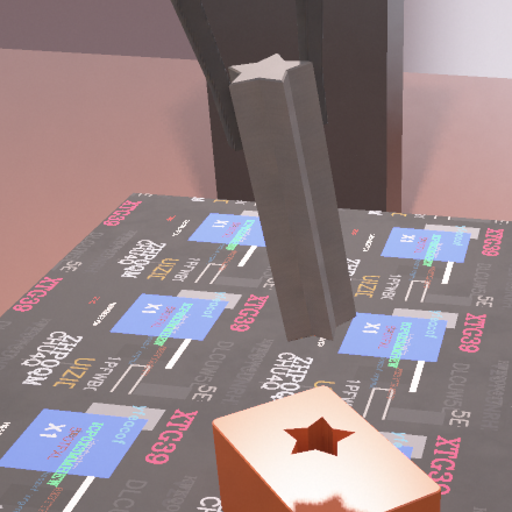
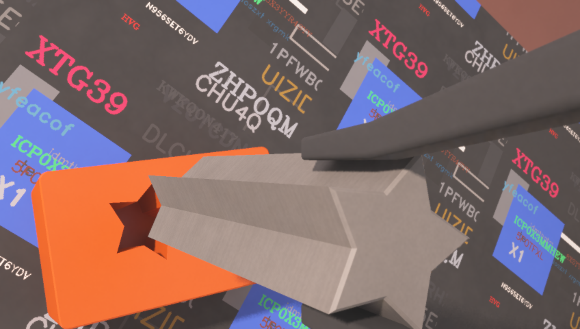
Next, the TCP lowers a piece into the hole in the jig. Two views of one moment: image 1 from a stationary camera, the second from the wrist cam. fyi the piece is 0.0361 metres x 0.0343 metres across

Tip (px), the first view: [317, 324]
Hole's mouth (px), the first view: [317, 437]
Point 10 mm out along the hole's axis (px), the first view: [317, 421]
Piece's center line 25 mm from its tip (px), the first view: [308, 279]
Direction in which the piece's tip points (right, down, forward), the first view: [0.11, 0.77, 0.63]
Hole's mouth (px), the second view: [147, 222]
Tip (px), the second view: [187, 204]
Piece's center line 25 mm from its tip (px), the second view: [211, 208]
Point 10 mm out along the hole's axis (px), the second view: [152, 220]
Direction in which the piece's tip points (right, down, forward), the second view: [-0.48, 0.00, 0.88]
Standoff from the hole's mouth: 65 mm
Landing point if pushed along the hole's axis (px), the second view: [146, 216]
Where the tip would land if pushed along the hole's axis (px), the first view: [322, 436]

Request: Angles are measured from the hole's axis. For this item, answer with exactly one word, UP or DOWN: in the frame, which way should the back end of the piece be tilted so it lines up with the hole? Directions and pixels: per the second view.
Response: UP

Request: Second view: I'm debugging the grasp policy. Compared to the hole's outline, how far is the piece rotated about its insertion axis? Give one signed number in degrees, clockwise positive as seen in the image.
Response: 7°

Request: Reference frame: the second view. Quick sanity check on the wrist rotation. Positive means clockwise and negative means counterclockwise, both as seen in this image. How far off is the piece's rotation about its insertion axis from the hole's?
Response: 7°

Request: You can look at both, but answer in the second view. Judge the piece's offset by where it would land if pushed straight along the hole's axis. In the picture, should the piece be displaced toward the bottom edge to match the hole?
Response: Yes

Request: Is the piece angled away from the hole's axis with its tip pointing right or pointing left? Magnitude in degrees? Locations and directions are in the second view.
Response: 2° left

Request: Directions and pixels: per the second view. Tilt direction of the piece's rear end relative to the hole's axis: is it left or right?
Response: Right
